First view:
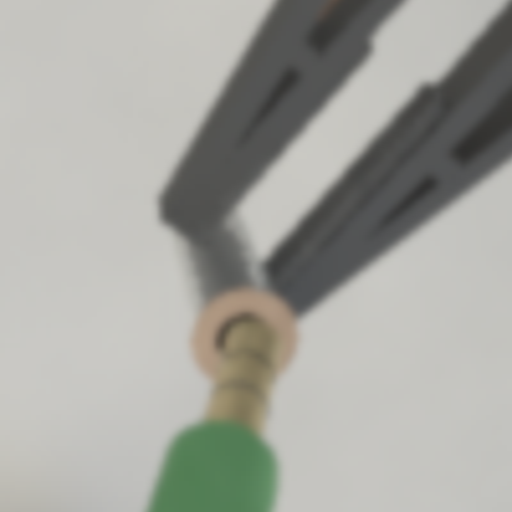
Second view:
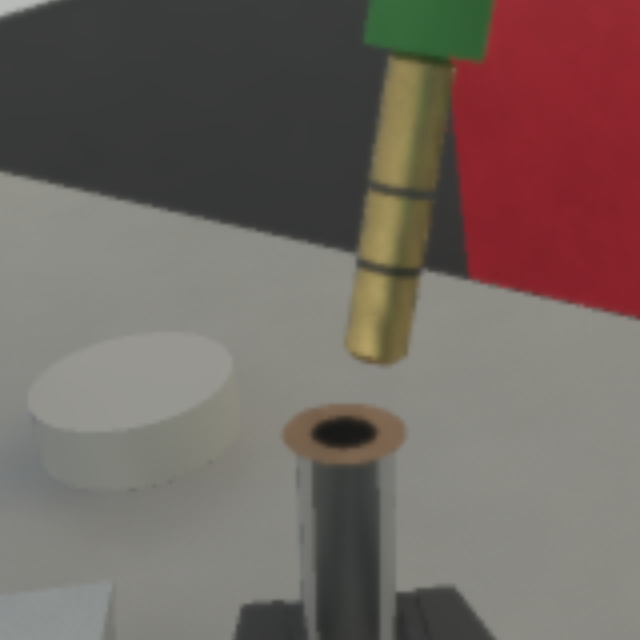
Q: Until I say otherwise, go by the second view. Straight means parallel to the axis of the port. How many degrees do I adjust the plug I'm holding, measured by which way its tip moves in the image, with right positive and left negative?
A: 10°
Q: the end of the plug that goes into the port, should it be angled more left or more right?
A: right
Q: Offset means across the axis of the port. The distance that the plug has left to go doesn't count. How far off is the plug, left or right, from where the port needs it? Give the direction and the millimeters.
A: 3 mm right
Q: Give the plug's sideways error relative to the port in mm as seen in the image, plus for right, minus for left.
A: +3 mm
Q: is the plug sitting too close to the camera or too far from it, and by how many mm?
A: too close to the camera, 3 mm
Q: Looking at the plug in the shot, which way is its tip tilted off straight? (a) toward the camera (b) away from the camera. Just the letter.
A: a
